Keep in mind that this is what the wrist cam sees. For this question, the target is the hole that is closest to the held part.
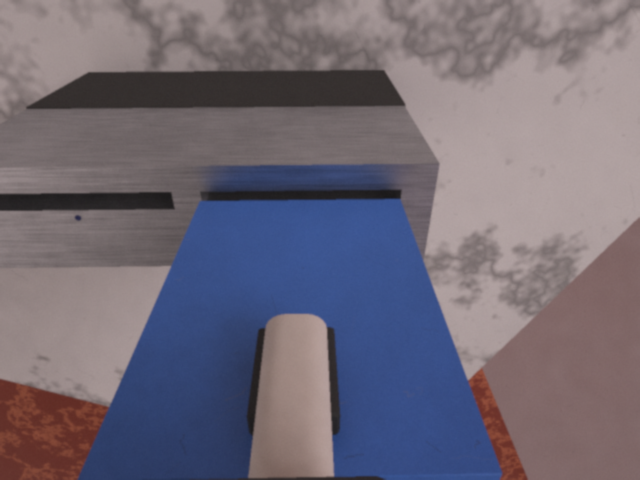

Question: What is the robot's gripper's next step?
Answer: It's lined up and straight, so guide it straight in.
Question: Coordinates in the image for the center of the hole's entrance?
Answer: (301, 199)
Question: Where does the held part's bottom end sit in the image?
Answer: (300, 206)
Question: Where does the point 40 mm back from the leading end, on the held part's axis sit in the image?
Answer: (297, 285)
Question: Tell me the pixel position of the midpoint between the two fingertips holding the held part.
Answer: (297, 355)
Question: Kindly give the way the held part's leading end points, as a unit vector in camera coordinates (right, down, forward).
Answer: [-0.02, -0.55, 0.83]
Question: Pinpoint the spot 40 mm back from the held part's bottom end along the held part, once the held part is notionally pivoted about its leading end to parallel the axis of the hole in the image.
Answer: (298, 286)
